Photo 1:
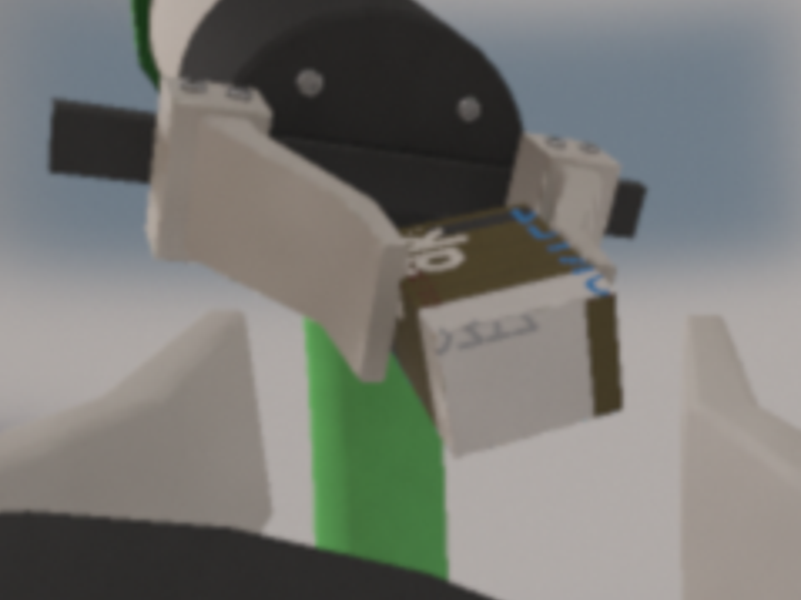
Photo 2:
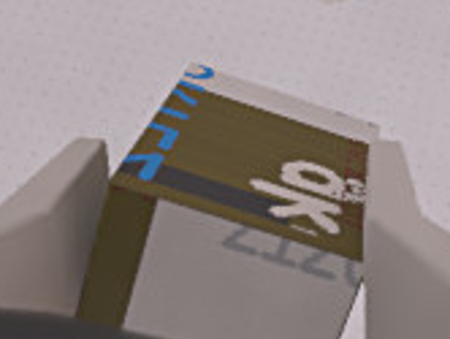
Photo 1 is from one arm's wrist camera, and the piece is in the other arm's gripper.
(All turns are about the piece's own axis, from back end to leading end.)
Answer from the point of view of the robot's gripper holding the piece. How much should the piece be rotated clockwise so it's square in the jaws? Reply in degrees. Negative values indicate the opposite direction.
-19
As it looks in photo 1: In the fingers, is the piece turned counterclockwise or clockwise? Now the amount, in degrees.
counterclockwise, 19°
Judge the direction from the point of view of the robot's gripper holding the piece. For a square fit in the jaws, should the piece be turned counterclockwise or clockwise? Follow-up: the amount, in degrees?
counterclockwise, 19°
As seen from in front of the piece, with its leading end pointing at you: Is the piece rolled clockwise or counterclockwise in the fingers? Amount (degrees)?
counterclockwise, 19°
